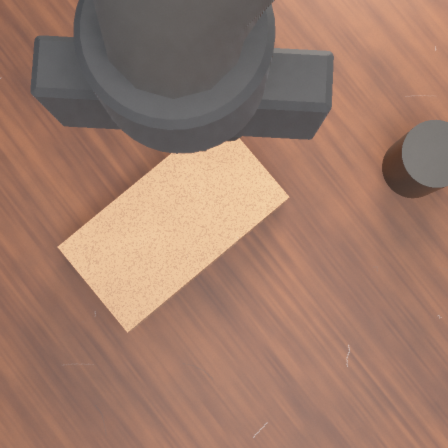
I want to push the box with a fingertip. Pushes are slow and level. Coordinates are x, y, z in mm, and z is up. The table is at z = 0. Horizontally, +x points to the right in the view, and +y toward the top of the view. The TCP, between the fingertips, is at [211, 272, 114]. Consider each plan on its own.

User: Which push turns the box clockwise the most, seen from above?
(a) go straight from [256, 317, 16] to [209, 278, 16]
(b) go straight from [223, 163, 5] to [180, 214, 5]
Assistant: (b)
